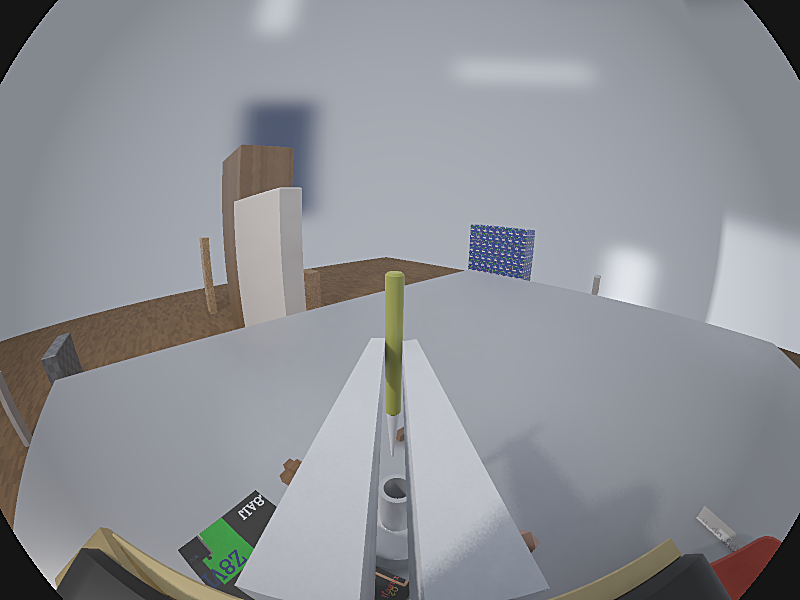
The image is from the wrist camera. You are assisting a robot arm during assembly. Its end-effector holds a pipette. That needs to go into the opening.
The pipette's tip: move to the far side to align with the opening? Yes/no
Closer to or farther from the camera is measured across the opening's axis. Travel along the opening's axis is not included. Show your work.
Lower end at (392, 456), opening at (397, 488)
Gap along the axis ≈ 2.6 mm
Pushed straight in, it lands at (392, 458)
Its miss has a component of 29.0 px to the far side
Scale that way ≈ 1.37 px/mm
Offset = 29.0 / 1.37 = 21.2 mm
=> No
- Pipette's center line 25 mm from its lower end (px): (392, 424)
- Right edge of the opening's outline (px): (411, 488)
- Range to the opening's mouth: 15.7 cm
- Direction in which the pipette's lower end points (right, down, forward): [-0.02, 0.96, 0.28]
